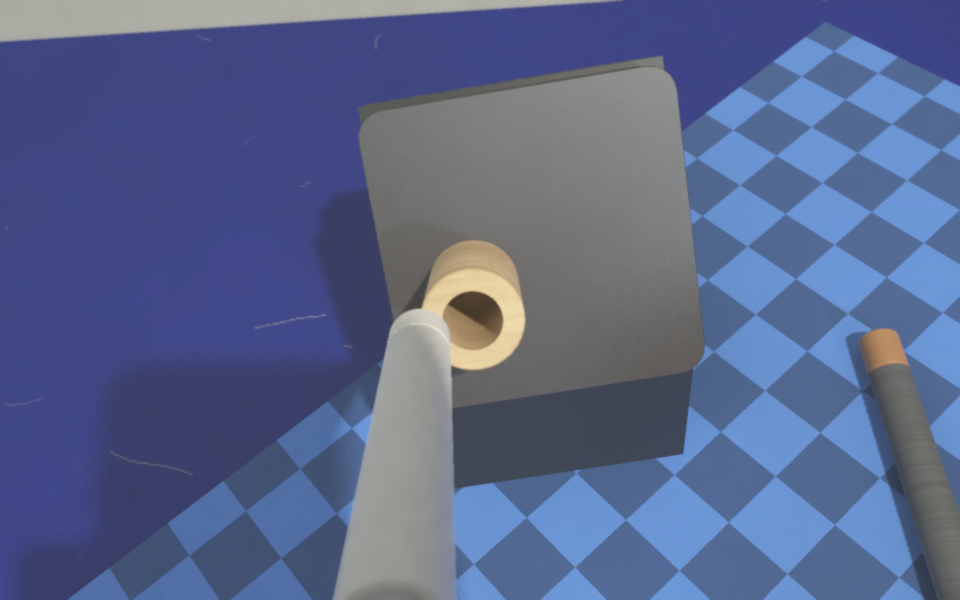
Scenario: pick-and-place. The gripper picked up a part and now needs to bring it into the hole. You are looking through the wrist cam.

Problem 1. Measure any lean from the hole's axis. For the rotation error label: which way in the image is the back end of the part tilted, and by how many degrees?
Right, 2°
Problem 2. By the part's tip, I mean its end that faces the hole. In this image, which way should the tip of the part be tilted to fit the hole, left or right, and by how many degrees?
Right, 2 degrees
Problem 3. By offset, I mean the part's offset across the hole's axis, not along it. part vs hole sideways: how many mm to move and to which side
9.5 mm, right
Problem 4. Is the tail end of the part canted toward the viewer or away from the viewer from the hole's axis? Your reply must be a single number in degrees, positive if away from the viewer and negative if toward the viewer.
0
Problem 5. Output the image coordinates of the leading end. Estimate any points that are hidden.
[419, 337]
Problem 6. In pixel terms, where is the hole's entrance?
[472, 320]
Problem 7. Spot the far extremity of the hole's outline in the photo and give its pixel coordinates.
[468, 350]
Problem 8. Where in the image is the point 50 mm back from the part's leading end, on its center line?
[409, 444]
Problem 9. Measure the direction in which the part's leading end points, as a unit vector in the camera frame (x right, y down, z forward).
[-0.04, -0.24, 0.97]
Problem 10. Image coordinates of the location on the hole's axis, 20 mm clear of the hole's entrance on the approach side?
[471, 351]
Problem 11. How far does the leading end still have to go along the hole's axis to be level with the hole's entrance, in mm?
11.5 mm
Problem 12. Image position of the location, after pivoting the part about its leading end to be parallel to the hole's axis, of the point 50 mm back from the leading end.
[394, 445]
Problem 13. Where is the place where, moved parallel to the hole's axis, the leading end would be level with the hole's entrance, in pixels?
[423, 320]
